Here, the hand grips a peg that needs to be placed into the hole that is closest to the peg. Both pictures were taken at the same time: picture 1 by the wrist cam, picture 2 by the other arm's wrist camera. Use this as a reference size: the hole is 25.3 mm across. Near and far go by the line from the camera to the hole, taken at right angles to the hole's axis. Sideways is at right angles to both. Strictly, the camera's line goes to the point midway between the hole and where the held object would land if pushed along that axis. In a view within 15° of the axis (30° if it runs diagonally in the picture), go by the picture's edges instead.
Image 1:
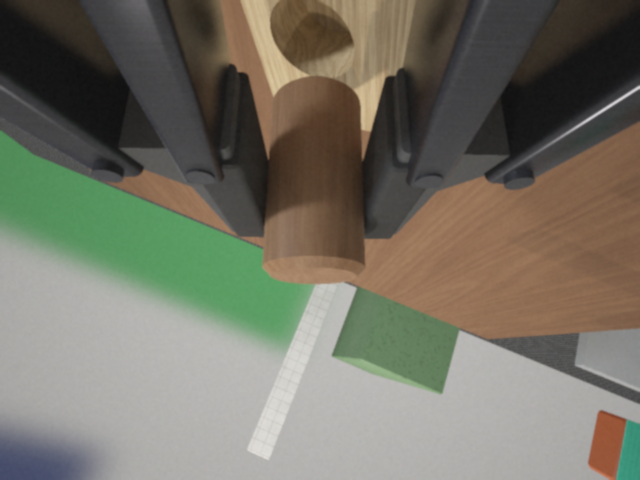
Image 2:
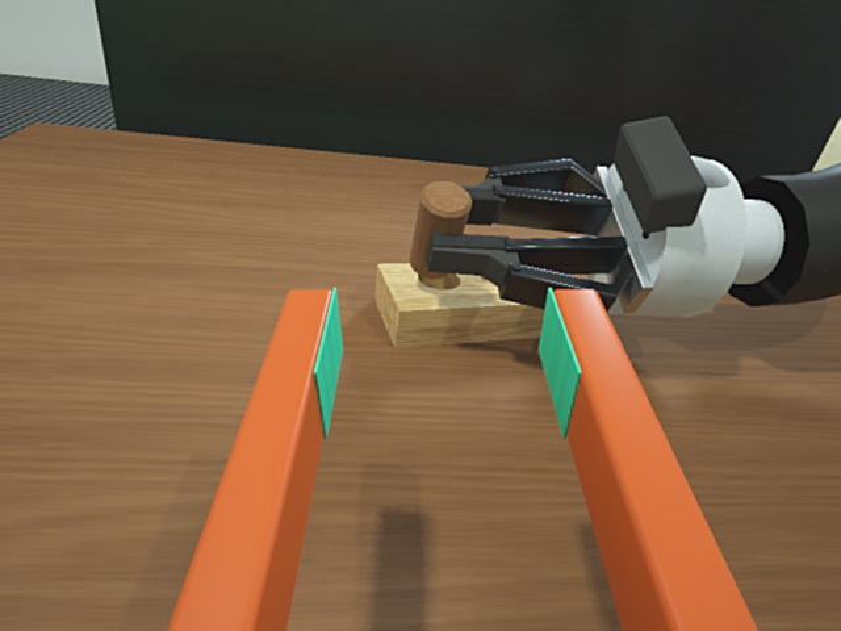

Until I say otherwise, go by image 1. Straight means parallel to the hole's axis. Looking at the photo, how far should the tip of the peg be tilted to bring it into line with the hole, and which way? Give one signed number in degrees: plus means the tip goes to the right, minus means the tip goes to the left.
21°
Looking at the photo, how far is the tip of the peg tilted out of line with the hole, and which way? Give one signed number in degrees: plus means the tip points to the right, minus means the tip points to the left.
-21°
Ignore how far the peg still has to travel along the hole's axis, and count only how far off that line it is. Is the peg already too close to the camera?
No
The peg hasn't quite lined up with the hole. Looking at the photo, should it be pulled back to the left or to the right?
It should be pulled back to the left.
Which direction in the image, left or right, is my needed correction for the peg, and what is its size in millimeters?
Left, 9.0 mm
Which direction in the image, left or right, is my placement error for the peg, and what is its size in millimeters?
Right, 9.0 mm
